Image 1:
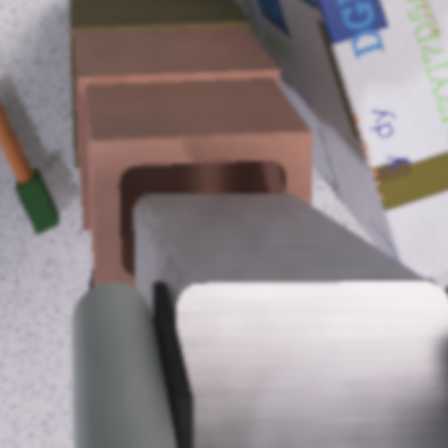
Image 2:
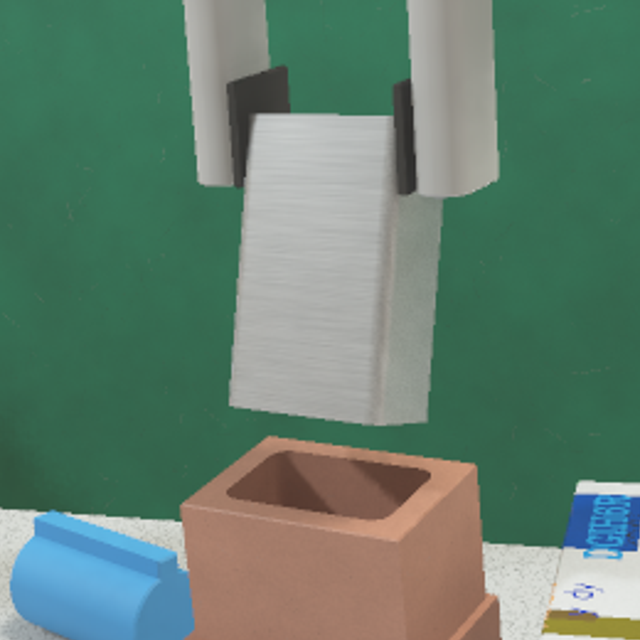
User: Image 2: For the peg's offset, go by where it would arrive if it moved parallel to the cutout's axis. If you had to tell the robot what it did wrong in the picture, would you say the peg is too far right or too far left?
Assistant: I'd say it's too far right.
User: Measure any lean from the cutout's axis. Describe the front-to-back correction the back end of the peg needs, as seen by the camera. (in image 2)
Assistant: Leaning toward the camera
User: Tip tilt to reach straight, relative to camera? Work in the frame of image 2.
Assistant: 17° away from the camera.
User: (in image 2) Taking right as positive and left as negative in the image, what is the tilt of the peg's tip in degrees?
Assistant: -10°
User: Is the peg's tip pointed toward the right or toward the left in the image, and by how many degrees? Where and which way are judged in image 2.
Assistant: Toward the left, 10°
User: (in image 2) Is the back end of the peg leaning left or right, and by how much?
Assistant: Right, 10°
